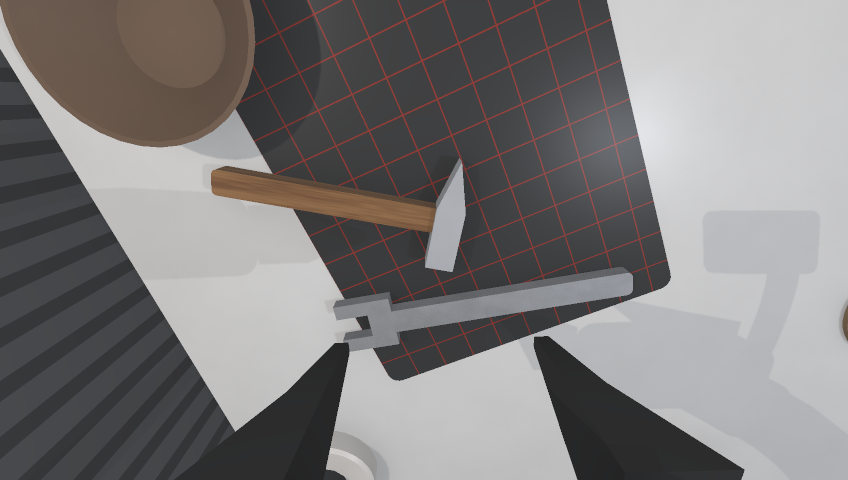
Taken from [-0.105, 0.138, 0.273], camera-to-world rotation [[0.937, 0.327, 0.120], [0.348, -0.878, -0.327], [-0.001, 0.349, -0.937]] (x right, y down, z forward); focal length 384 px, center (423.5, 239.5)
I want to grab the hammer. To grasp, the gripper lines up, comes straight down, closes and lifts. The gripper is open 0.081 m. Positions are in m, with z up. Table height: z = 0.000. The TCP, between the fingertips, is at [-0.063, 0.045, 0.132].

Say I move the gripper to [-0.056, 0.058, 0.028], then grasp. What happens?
The fingers miss it, and close on air.
